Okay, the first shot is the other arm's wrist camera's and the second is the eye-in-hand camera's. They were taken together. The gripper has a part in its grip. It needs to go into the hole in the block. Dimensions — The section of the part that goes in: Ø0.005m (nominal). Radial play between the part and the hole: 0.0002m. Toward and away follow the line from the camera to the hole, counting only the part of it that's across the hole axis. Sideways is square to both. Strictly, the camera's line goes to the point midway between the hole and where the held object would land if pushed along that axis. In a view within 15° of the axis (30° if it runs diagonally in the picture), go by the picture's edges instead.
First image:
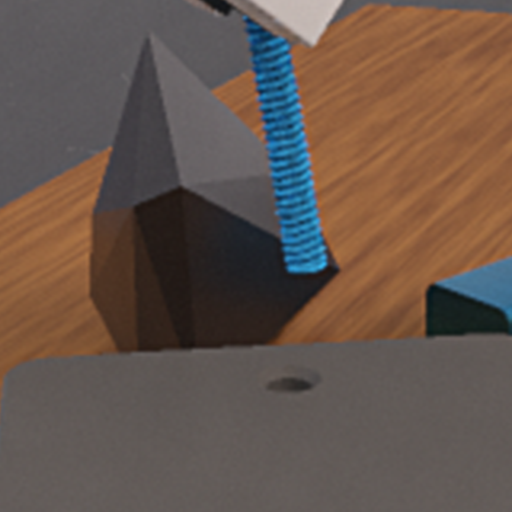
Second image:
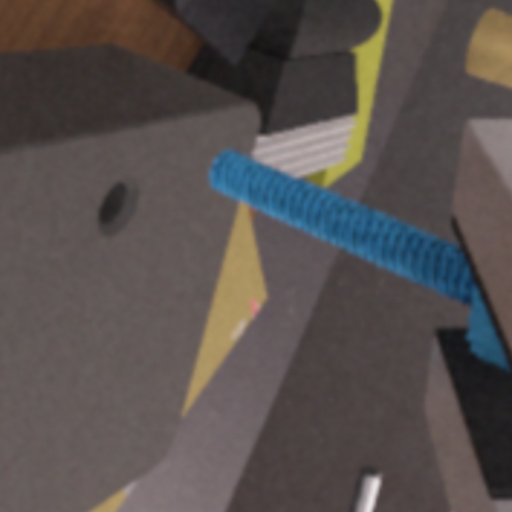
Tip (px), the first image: [307, 267]
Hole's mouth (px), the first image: [288, 378]
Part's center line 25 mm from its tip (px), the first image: [271, 58]
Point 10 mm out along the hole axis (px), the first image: [287, 298]
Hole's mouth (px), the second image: [119, 207]
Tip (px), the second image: [223, 169]
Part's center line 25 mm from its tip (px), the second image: [415, 254]
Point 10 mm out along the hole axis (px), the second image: [186, 243]
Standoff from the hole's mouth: 10 mm
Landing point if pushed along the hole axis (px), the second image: [151, 135]
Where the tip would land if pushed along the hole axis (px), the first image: [307, 348]
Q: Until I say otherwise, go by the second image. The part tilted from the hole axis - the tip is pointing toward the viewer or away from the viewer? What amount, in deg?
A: Away, 10°
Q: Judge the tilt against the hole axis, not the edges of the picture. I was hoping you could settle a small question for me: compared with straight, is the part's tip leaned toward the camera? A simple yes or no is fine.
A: No
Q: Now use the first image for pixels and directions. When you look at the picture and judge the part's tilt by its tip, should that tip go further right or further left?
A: The tip should go further left.
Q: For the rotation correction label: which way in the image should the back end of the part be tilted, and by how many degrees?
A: Right, 9°
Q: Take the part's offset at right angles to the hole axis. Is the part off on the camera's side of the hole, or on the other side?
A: the other side
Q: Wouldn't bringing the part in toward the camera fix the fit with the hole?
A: Yes
